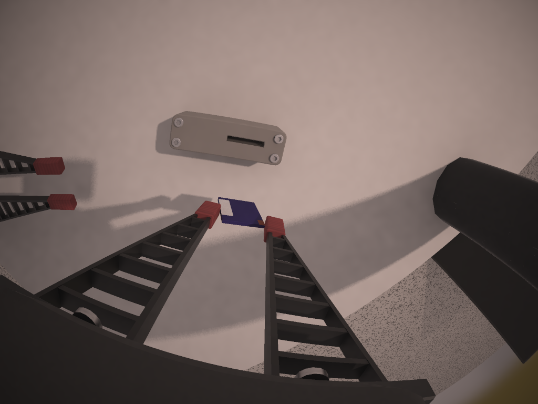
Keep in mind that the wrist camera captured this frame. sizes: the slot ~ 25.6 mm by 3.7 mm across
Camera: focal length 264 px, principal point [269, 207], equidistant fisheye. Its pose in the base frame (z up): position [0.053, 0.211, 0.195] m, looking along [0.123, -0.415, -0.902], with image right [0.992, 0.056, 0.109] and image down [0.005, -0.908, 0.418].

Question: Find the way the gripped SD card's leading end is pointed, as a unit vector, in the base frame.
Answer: [-0.14, 0.00, -0.99]
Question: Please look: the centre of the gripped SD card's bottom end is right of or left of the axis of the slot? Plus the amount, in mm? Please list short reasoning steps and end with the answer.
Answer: Leading end at [236, 201], slot at [245, 141]
Gap along the axis ≈ 21.3 mm
Pushed straight in, it lands at [236, 189]
Its miss has a component of 10.4 px left
Scale that way ≈ 1.43 px/mm
Offset = 10.4 / 1.43 = 7.3 mm
=> Left, 7.3 mm
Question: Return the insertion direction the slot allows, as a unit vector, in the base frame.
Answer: [0.00, 0.00, -1.00]
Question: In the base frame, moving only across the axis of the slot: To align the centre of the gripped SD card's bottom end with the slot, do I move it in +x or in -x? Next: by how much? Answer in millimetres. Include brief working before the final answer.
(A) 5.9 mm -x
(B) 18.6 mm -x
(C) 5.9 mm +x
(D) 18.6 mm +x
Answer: Move right ≈ 7.3 mm, along [1.00, 0.04, 0.00]
Move away from the camera ≈ -34.7 mm, along [0.04, -1.00, 0.00]
x: 7.3 × 1.0 + -34.7 × 0.04 = 5.9 mm
=> C
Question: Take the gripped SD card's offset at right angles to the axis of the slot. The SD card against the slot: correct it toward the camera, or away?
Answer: toward the camera
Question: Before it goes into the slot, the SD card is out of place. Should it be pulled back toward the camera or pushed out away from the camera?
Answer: Pulled back
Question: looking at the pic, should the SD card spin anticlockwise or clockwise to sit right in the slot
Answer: anticlockwise
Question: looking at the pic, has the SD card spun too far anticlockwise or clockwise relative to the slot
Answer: clockwise
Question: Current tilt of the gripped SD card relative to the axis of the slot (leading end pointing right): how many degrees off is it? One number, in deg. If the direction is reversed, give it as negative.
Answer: -8
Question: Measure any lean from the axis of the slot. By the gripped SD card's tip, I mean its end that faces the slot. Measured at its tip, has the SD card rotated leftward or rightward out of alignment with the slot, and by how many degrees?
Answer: Leftward, 8°
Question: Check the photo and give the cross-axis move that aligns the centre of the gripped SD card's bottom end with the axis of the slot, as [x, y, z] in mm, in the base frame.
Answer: [5.7, 35.0, 0.0]
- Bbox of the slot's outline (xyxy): [226, 135, 264, 147]
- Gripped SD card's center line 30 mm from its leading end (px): [243, 222]
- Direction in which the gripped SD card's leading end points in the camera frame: [-0.25, -0.41, 0.88]
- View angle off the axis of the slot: 10°
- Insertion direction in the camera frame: [-0.11, -0.42, 0.90]
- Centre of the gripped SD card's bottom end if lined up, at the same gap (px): [246, 147]
